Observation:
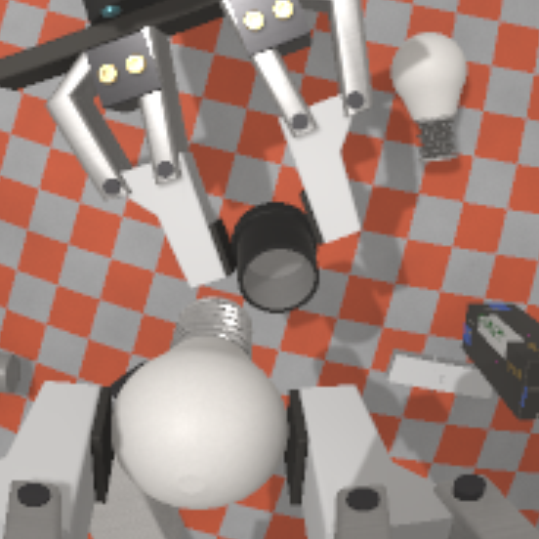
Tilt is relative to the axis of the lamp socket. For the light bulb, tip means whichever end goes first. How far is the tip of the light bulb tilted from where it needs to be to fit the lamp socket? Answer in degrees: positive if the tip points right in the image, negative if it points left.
+3°
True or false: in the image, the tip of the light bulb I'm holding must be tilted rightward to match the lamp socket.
False
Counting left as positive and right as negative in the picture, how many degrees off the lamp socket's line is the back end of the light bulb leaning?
3°
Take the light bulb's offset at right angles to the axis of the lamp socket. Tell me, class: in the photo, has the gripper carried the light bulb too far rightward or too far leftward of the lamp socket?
It has carried it too far leftward.
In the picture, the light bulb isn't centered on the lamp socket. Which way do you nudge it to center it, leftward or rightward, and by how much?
Rightward, 15 mm
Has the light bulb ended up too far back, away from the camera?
No
